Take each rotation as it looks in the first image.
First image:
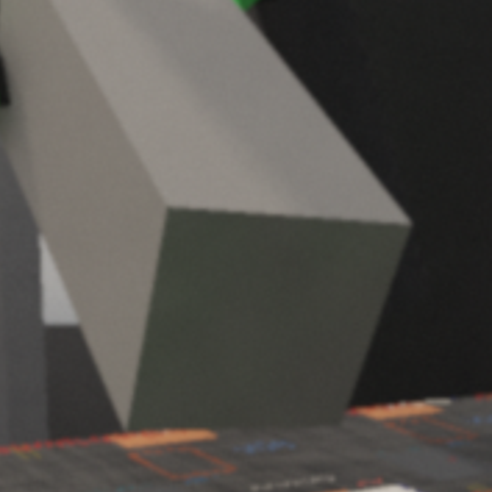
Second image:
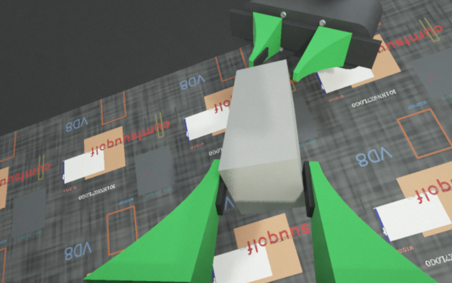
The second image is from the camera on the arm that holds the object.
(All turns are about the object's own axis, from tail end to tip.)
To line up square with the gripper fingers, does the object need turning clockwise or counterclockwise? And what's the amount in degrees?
13.8° counterclockwise
